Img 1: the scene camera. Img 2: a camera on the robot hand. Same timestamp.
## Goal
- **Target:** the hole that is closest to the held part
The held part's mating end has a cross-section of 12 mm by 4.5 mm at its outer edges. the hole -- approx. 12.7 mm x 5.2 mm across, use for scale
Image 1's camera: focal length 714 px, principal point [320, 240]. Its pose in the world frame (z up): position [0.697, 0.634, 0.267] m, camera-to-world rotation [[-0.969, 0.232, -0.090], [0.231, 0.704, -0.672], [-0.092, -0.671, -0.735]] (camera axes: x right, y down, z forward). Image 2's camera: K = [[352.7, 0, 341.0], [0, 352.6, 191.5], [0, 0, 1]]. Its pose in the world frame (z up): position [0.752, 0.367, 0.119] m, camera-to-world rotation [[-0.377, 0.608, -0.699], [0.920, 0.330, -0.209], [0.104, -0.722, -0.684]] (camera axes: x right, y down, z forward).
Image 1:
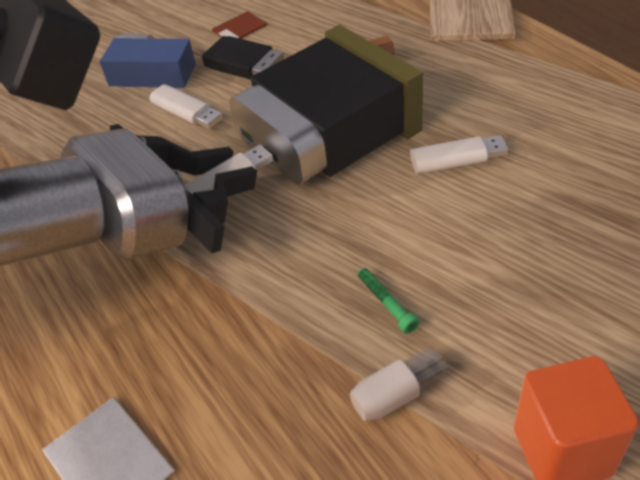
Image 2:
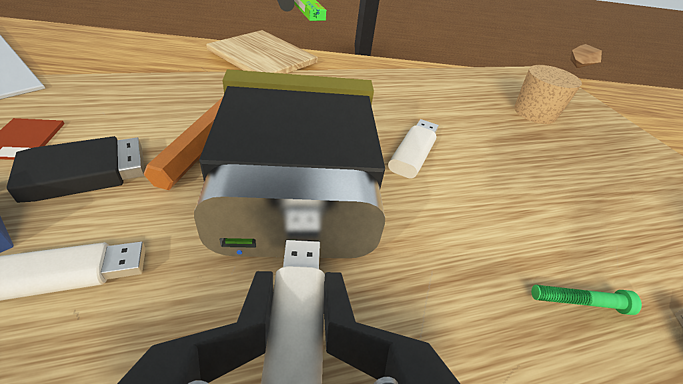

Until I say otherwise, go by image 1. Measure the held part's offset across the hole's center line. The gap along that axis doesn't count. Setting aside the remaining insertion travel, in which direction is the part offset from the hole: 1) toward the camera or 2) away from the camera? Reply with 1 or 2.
1
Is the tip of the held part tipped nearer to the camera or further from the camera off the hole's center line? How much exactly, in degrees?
4 degrees nearer
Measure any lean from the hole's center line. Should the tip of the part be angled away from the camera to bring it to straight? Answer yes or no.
yes
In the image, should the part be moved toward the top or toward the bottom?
Bottom
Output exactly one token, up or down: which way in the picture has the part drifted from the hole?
up
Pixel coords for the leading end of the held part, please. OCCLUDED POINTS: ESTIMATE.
[266, 152]
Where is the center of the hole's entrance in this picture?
[270, 154]
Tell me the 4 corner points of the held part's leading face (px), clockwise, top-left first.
[260, 143], [272, 154], [273, 160], [261, 150]
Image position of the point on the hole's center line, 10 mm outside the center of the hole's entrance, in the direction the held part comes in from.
[256, 163]
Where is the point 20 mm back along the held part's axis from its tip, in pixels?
[236, 170]
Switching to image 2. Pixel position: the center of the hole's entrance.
[302, 244]
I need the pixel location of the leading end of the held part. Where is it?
[302, 244]
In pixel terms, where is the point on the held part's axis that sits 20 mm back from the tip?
[298, 295]
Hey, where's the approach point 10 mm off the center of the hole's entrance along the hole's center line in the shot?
[301, 267]
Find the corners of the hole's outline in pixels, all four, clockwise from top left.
[285, 239], [320, 240], [319, 249], [285, 248]
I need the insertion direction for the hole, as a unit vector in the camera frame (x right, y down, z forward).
[-0.05, -0.69, 0.72]
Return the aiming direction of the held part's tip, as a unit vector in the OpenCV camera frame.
[-0.01, -0.72, 0.69]
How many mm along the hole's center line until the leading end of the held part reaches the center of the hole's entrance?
2.2 mm
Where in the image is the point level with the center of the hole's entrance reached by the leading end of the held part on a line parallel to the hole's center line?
[303, 239]
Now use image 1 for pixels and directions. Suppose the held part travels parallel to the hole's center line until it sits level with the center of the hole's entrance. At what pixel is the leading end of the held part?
[270, 150]
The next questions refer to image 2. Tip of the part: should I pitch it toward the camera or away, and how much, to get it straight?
Away, 3°
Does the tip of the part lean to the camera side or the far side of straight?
It leans to the camera side, by 3°.
